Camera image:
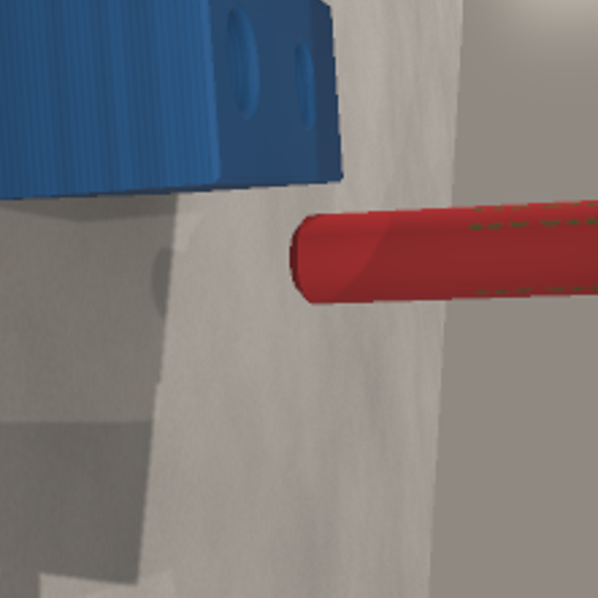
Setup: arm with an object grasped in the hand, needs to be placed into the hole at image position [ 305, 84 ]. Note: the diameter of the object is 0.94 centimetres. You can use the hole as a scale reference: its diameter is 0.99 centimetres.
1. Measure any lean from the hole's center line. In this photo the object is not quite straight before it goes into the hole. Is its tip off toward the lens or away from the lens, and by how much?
Away from the lens, 7°
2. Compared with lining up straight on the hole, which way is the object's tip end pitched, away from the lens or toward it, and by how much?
Away from the lens, 7°
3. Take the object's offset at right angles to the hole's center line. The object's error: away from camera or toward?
Toward the camera.
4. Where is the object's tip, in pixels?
(300, 259)
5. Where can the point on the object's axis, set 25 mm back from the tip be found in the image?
(535, 249)
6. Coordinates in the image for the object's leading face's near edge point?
(289, 263)
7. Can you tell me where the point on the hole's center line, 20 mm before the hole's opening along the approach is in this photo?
(470, 71)
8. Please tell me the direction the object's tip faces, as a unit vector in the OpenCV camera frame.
[-0.98, 0.05, 0.21]
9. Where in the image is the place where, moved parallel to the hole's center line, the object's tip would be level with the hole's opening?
(282, 261)
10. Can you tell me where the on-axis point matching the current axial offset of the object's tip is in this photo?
(321, 83)
